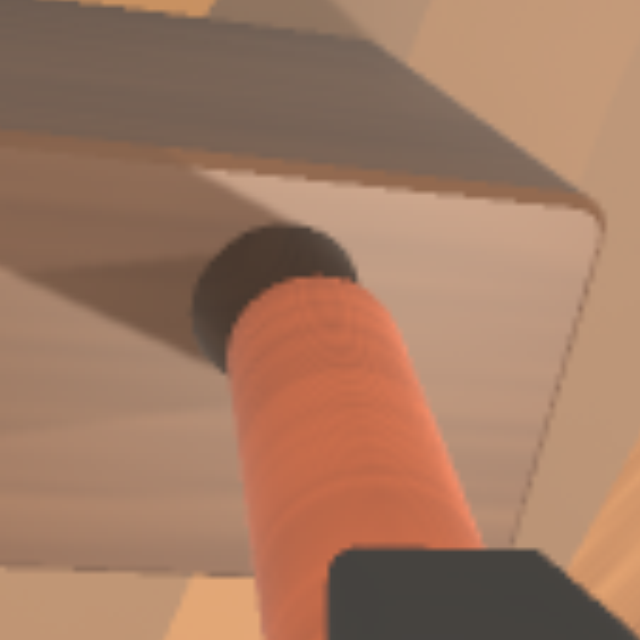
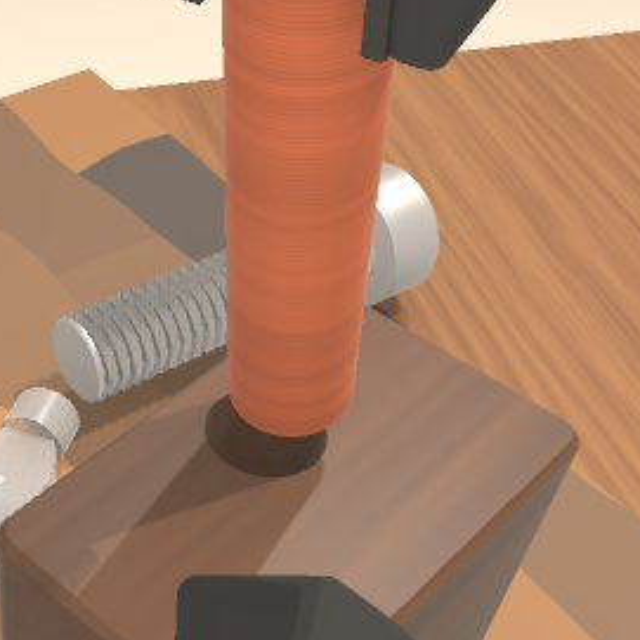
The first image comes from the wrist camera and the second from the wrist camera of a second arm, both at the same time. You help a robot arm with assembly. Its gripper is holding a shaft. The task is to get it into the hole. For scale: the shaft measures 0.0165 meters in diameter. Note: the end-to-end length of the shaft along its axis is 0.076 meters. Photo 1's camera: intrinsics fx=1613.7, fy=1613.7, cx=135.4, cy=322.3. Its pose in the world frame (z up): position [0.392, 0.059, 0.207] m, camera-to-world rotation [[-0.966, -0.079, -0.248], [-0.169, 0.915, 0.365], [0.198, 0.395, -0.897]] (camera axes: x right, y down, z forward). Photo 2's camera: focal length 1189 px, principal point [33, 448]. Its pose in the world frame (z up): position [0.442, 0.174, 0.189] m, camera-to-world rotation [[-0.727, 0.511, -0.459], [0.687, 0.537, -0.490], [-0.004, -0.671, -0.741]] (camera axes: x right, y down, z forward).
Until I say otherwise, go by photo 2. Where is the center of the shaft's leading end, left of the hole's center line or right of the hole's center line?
right
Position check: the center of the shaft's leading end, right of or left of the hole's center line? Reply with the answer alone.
right
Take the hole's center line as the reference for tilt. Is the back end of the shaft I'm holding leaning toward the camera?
Yes.
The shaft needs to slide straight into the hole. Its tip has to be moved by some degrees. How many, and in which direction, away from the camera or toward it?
10 degrees, toward the camera.
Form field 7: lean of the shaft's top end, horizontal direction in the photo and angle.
Left, 6°
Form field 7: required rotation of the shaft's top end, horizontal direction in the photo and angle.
Right, 6°
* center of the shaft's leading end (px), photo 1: [314, 358]
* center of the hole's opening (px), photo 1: [276, 305]
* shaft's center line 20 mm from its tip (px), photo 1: [339, 453]
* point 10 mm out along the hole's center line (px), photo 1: [305, 347]
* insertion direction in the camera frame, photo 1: [-0.20, -0.39, 0.90]
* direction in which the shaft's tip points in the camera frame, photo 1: [0.00, -0.38, 0.93]
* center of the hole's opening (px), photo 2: [265, 431]
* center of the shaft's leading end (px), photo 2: [290, 386]
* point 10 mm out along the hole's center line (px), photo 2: [276, 380]
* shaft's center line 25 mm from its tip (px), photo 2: [297, 260]
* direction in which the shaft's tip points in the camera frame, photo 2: [0.15, 0.55, 0.82]
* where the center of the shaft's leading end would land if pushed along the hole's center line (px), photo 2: [280, 431]
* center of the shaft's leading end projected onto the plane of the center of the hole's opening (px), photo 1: [287, 320]
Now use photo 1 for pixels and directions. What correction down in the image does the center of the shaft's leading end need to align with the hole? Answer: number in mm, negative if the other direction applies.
-1.7
